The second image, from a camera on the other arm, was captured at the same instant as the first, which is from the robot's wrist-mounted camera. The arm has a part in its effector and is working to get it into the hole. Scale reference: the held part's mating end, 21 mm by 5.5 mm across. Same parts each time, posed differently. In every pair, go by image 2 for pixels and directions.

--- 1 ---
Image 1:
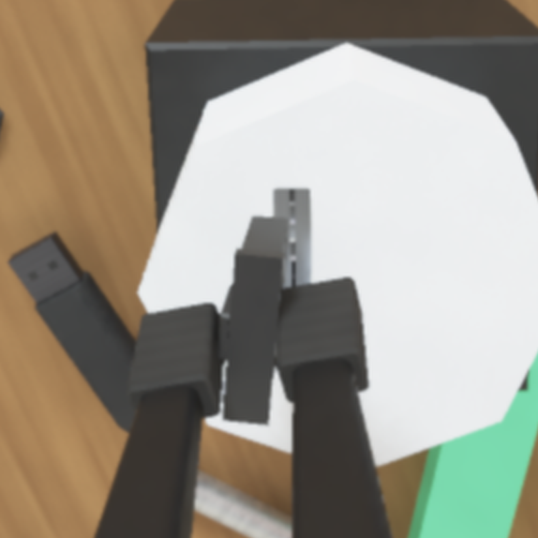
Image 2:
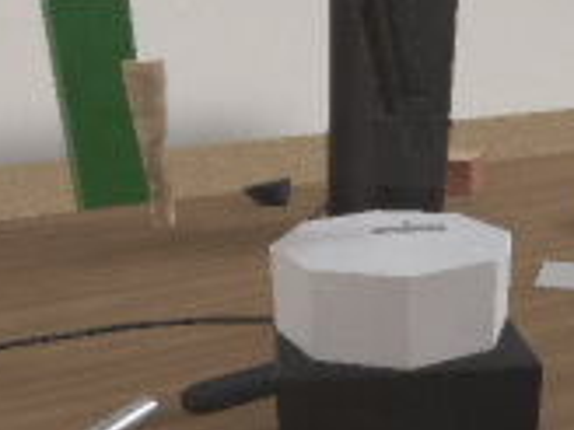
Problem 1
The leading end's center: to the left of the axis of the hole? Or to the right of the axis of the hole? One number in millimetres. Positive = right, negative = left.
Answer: -0.5
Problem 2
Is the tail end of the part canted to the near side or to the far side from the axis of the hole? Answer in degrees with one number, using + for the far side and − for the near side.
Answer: 4
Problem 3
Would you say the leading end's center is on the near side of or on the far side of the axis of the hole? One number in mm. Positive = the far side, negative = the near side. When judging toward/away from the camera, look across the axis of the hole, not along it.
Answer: 3.9
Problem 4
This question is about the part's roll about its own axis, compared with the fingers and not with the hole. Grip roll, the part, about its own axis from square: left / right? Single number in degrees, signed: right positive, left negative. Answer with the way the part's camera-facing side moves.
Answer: -17
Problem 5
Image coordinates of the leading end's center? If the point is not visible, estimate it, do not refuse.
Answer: [407, 185]
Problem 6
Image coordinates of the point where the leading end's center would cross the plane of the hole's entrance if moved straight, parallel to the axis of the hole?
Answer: [407, 225]

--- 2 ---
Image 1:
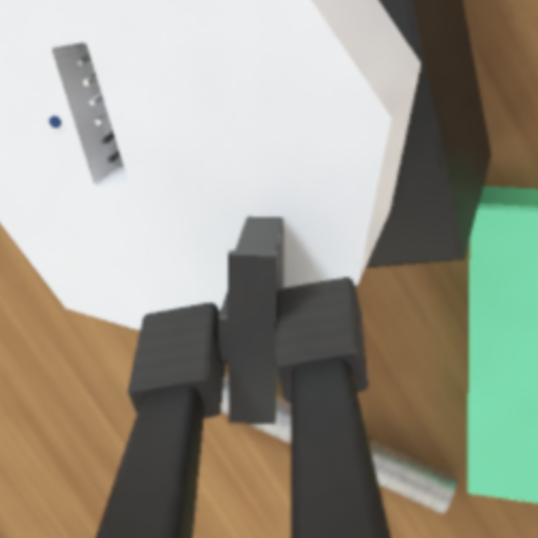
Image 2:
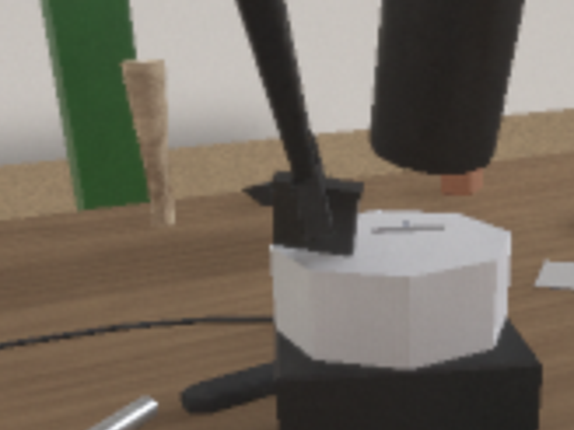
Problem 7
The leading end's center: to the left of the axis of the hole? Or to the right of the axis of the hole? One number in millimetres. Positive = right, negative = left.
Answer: -25.9
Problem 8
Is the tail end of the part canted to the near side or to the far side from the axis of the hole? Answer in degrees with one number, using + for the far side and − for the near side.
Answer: -13
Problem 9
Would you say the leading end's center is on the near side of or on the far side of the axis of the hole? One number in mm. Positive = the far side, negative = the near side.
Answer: -22.7
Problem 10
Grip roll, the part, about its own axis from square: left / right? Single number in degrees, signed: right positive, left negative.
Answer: -13
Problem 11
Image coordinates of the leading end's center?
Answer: [313, 246]
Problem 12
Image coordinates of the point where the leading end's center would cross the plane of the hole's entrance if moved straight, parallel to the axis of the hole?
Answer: [314, 254]

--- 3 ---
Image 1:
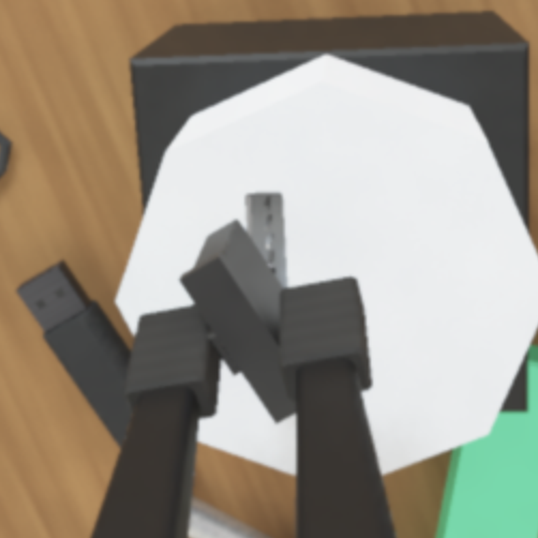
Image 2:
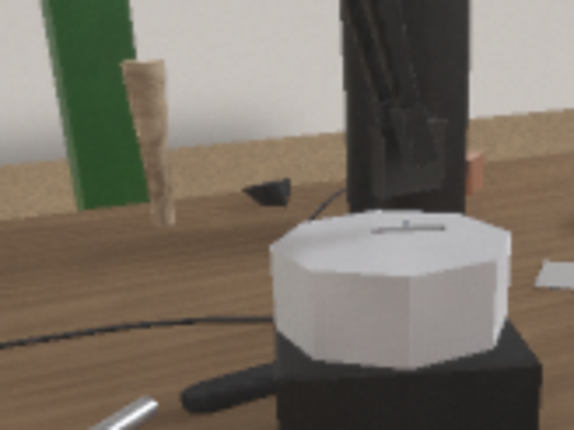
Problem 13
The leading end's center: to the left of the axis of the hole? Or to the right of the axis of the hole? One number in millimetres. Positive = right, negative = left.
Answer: -0.1
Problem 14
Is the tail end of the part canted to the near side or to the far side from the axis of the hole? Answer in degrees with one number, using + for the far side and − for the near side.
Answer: 0
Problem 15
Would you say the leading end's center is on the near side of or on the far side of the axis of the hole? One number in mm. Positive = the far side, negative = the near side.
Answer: -0.1
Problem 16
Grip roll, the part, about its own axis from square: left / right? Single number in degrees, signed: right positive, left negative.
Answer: 20
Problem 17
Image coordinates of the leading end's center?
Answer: [408, 190]
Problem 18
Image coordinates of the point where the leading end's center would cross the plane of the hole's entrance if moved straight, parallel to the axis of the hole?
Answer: [408, 229]

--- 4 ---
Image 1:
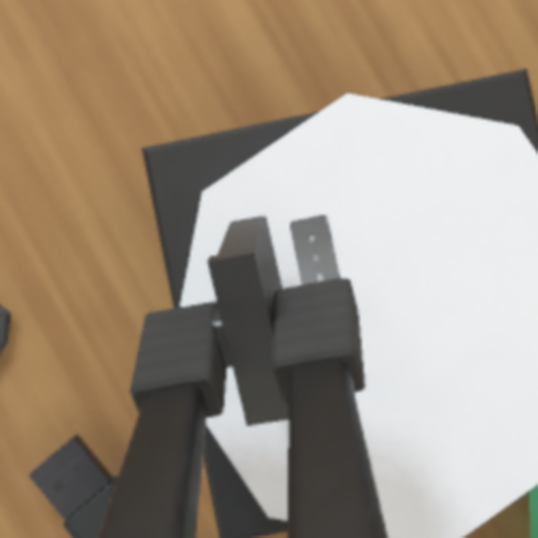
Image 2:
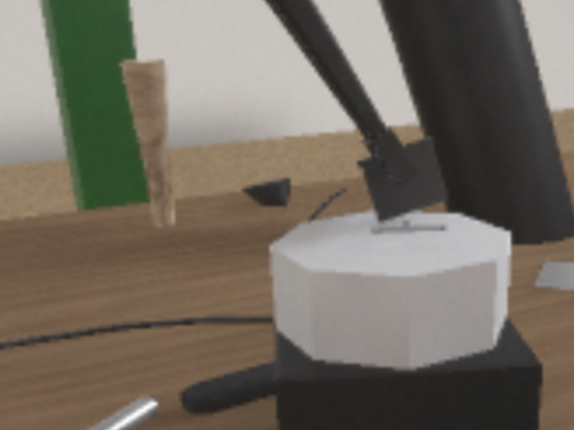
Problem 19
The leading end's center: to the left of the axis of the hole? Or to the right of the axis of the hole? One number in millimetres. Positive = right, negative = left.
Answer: 1.1
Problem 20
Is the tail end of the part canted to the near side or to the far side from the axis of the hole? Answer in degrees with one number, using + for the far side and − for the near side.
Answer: 6
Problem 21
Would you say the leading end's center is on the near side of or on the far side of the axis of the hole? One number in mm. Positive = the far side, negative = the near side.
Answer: 8.5
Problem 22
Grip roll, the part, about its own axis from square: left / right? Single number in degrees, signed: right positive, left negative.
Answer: 0
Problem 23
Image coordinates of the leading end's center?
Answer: [412, 210]
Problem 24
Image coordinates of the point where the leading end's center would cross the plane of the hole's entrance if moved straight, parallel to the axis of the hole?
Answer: [412, 221]

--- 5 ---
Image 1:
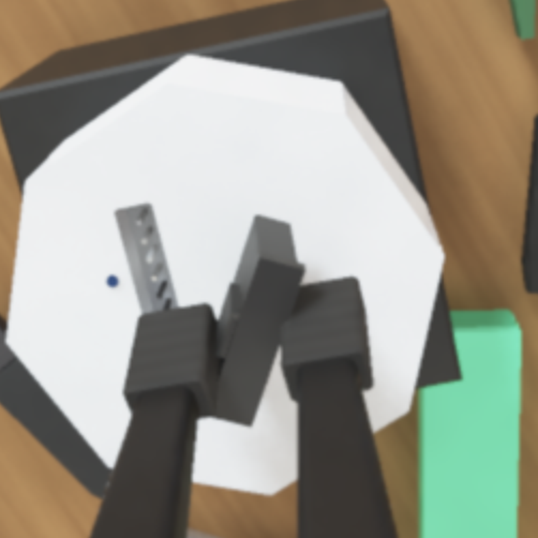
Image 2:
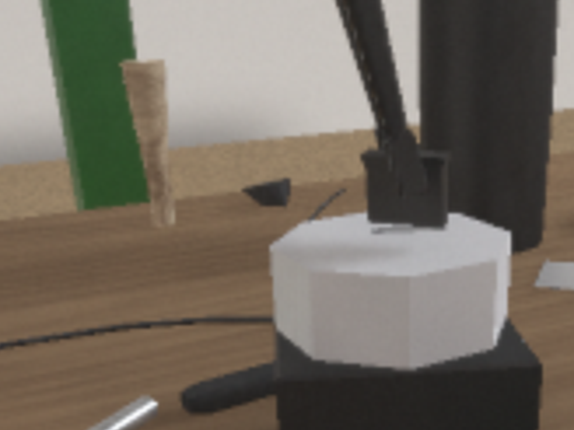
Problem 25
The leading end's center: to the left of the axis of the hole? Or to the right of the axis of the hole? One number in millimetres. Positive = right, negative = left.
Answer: -0.3
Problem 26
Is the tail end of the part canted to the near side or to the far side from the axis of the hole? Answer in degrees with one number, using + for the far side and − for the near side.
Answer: -5
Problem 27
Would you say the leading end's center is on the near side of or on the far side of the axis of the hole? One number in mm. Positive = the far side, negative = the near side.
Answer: -15.3
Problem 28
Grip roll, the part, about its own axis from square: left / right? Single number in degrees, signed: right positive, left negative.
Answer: -30
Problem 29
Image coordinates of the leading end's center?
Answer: [407, 222]
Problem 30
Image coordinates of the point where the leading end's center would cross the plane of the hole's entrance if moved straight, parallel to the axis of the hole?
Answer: [407, 244]

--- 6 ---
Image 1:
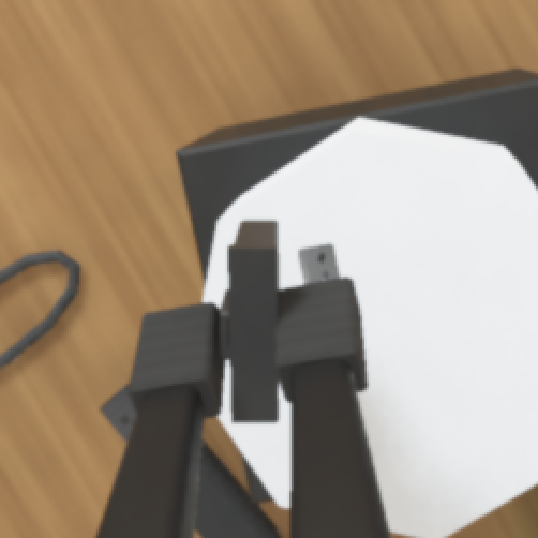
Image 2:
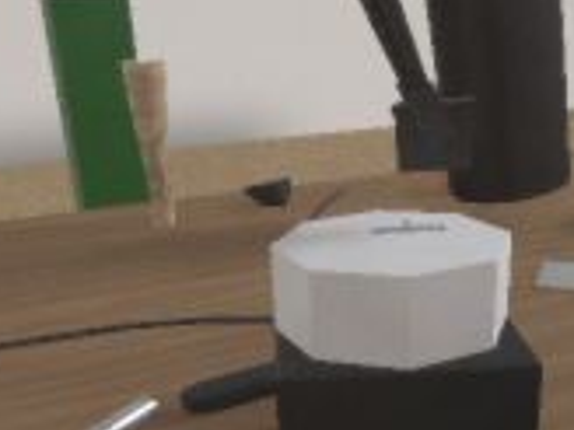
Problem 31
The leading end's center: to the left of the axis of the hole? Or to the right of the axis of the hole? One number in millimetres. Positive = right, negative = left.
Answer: 7.2
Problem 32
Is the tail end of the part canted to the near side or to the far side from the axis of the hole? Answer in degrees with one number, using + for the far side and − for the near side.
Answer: -5
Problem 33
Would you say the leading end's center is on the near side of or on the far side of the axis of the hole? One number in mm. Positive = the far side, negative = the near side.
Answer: 8.4
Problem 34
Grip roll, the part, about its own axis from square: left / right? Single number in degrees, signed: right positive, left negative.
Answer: -11
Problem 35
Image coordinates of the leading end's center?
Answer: [434, 168]
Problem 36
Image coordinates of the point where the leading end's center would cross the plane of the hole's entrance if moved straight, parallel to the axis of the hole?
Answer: [434, 221]
